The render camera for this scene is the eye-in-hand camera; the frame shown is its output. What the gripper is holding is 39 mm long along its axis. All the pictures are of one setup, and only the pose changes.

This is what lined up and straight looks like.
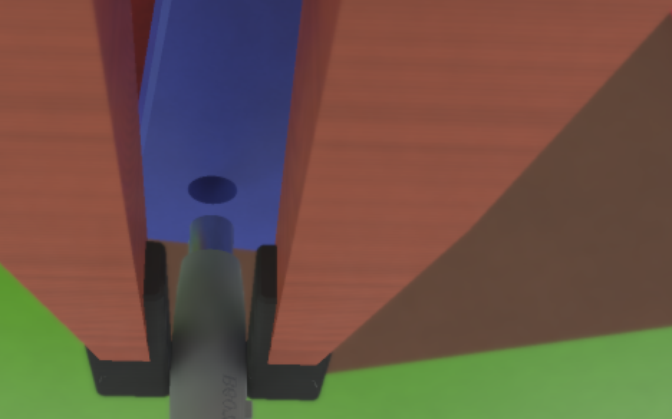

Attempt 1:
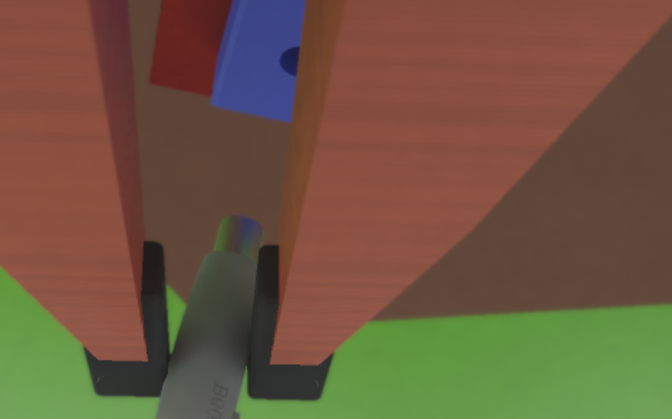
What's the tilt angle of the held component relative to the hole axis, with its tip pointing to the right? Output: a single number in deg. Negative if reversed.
7
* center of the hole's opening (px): (303, 62)
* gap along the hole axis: 28.9 mm

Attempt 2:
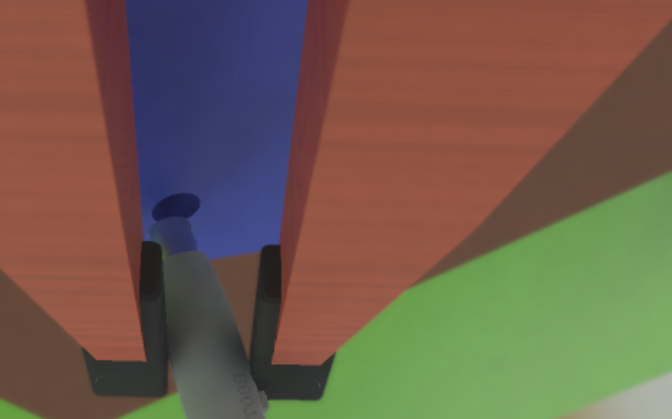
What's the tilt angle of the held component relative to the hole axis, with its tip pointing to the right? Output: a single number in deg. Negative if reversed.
1
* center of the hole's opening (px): (176, 208)
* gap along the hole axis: 2.5 mm

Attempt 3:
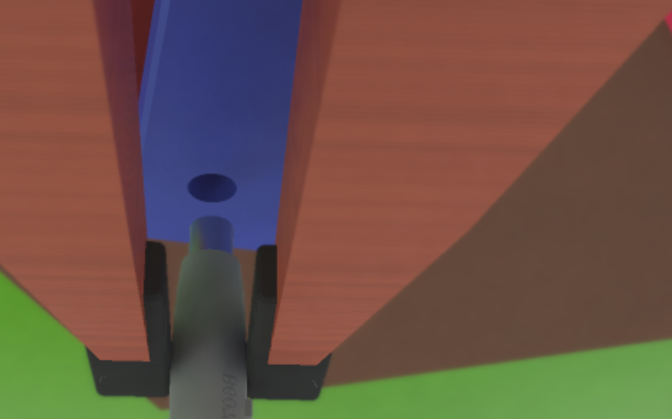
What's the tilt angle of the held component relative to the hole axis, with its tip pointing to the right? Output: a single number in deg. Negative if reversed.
0
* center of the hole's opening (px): (212, 188)
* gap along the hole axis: 6.4 mm

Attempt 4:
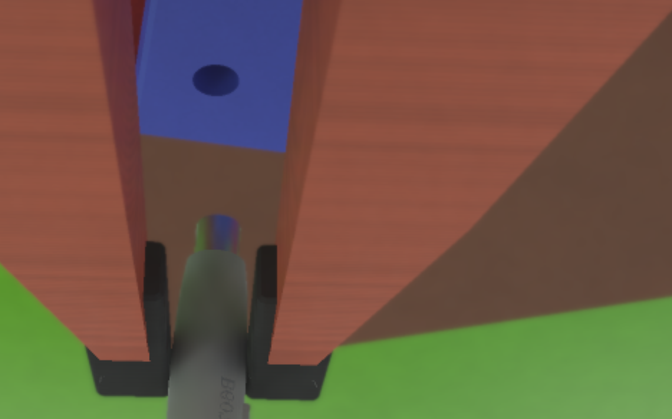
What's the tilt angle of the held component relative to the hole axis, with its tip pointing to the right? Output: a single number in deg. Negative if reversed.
3
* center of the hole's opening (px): (215, 80)
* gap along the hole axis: 25.9 mm

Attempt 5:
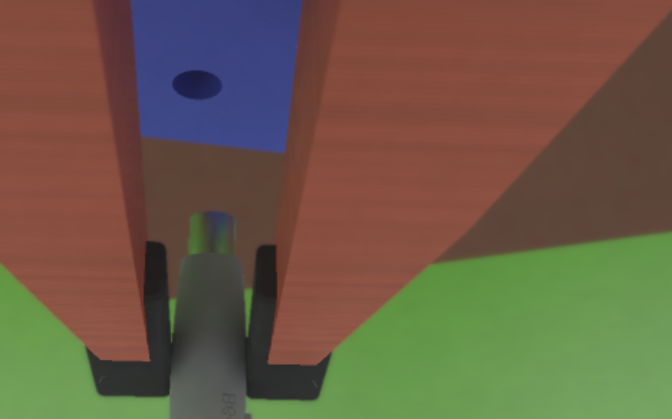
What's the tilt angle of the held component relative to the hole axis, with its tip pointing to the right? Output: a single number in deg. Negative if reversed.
0
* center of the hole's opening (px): (197, 85)
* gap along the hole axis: 20.5 mm

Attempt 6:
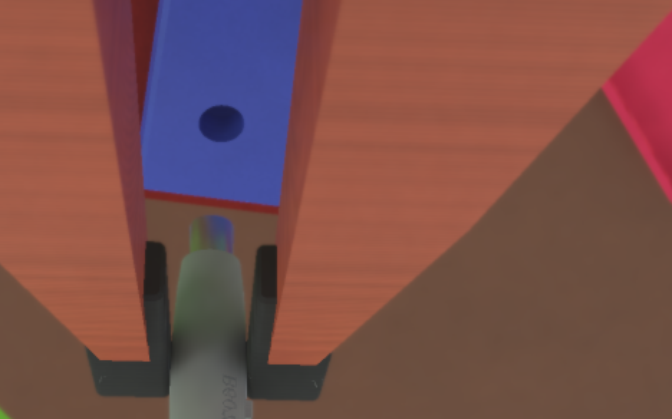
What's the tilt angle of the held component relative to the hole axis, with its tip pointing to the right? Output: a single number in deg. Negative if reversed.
2
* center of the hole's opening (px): (221, 124)
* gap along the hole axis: 22.6 mm

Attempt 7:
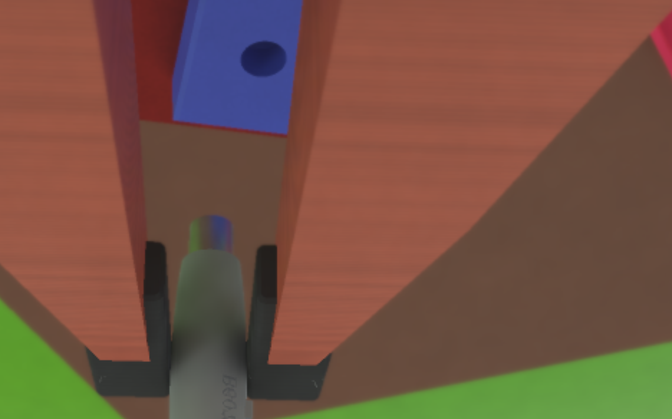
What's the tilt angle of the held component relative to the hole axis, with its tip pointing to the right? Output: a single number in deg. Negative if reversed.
3
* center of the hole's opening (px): (263, 59)
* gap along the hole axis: 29.4 mm
